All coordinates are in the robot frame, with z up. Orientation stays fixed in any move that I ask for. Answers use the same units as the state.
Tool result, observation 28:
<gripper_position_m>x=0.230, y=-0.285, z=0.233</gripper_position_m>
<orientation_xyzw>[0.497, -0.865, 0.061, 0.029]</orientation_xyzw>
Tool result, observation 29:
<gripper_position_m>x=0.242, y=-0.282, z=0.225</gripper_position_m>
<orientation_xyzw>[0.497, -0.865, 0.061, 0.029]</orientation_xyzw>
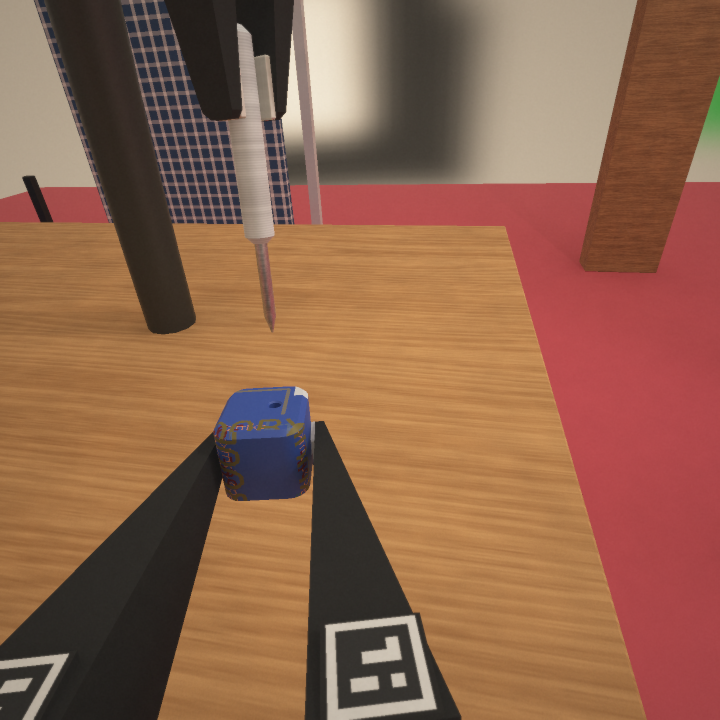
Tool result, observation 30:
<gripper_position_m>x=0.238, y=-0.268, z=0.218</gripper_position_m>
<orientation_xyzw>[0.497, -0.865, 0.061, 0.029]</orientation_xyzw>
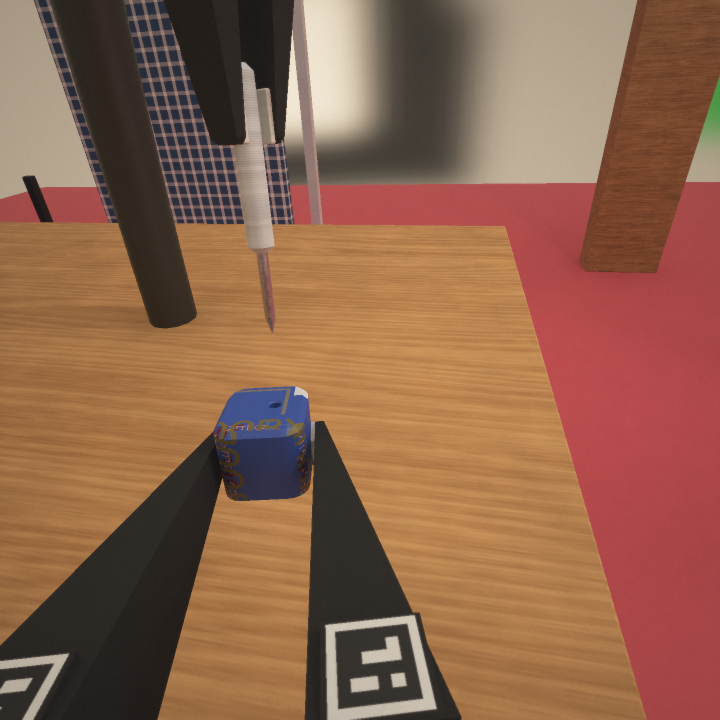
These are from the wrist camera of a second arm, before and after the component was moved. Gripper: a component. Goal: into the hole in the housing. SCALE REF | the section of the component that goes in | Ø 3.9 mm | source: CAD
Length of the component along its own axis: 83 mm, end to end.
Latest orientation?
[0.497, -0.865, 0.061, 0.029]

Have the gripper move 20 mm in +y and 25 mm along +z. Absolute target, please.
x=0.238, y=-0.248, z=0.243
